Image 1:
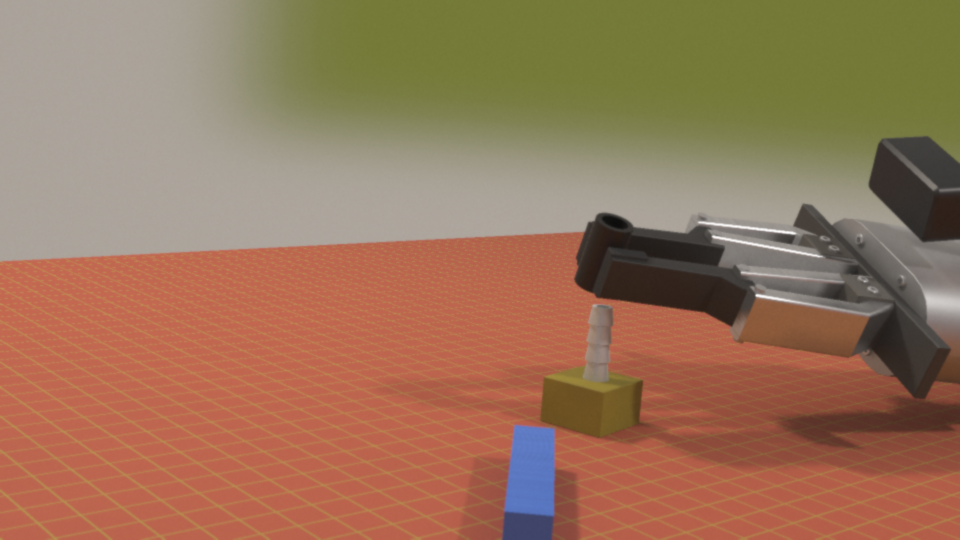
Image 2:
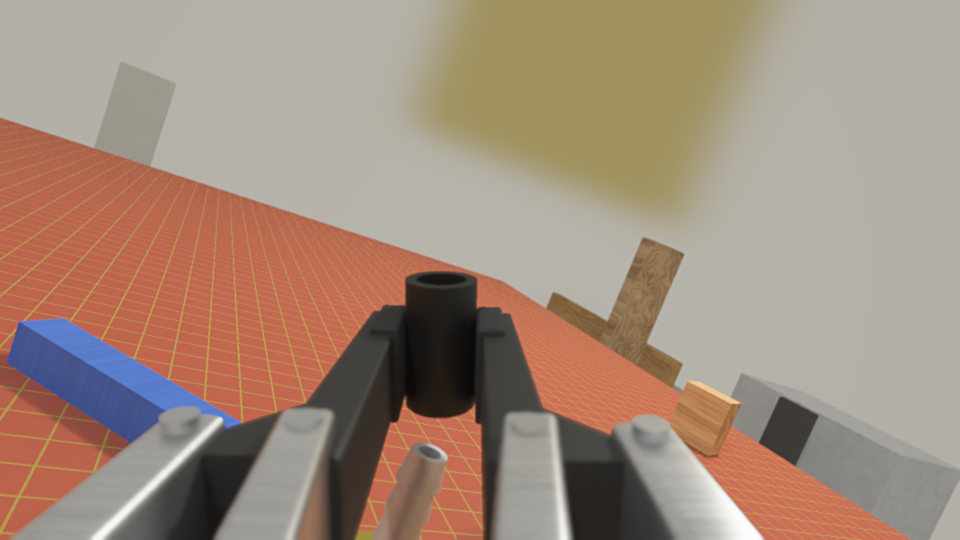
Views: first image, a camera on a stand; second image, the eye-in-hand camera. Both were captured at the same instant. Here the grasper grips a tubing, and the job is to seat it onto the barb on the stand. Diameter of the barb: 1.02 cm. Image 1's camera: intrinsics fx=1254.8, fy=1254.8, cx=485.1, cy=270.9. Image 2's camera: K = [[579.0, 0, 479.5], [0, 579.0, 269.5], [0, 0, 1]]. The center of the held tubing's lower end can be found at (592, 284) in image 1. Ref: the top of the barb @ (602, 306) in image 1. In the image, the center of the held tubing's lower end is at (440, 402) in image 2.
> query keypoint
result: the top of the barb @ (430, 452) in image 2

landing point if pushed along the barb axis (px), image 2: (426, 439)
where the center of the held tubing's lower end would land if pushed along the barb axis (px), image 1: (590, 307)
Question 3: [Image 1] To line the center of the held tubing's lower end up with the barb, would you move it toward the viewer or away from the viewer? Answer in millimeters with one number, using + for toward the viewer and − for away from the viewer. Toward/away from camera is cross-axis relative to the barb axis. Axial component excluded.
-3.4
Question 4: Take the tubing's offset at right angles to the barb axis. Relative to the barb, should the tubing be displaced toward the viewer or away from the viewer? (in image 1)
Away from the viewer
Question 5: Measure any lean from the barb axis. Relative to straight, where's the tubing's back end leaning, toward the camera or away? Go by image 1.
It's leaning toward the camera.
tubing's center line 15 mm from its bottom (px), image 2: (440, 337)
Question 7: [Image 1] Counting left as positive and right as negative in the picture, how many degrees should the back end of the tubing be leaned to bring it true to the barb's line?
13°
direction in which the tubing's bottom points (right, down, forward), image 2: [-0.02, 0.97, 0.22]
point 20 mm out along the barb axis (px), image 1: (607, 256)
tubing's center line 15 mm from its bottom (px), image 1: (604, 251)
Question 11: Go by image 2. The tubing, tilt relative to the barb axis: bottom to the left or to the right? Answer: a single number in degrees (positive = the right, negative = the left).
19
